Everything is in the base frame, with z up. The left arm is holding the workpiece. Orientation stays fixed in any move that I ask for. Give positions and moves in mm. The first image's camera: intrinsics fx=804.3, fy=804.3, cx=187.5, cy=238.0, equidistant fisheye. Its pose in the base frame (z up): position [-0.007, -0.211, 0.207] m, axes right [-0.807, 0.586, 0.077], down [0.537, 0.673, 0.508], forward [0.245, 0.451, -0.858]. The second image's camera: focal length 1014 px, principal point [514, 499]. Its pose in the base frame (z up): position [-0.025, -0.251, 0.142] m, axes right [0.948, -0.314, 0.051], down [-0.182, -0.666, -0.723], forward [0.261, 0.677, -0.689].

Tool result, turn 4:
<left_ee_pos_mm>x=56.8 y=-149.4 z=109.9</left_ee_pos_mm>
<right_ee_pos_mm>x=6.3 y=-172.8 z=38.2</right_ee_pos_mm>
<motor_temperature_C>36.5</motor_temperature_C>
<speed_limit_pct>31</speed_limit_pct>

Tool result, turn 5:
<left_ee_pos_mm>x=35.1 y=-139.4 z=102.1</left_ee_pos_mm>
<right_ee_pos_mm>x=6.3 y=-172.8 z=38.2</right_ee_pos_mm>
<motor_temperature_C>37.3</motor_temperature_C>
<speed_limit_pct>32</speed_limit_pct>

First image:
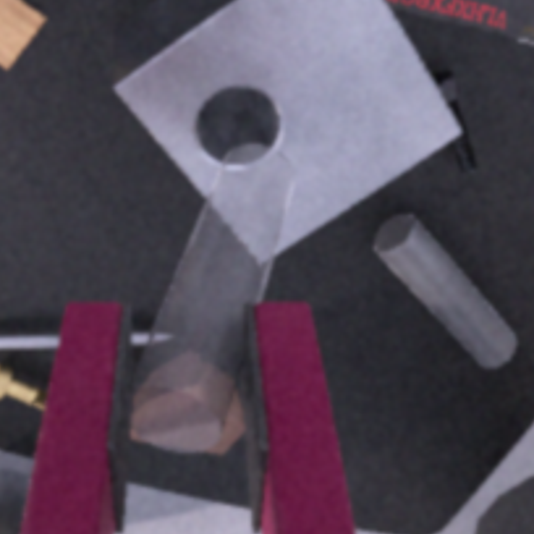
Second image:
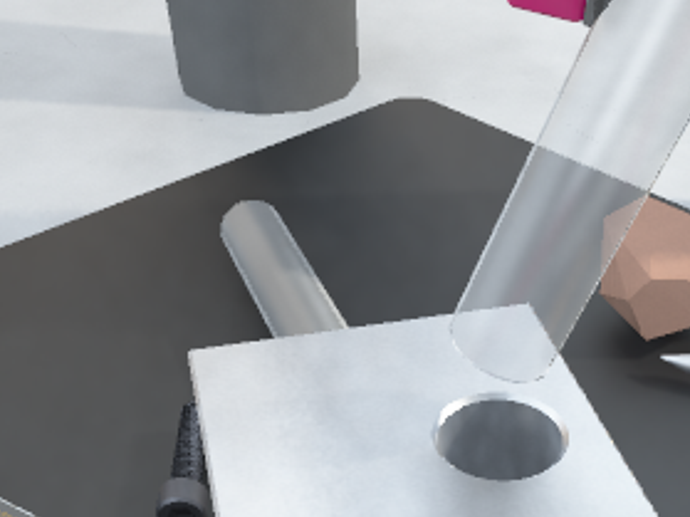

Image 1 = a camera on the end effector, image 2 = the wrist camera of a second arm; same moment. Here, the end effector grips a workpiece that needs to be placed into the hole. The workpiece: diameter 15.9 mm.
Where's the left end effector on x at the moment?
35.1

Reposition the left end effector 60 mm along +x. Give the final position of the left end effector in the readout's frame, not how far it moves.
x=95.1 y=-139.4 z=102.1

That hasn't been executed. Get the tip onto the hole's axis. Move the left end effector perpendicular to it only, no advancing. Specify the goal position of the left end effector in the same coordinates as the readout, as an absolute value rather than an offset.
x=34.0 y=-146.1 z=102.1
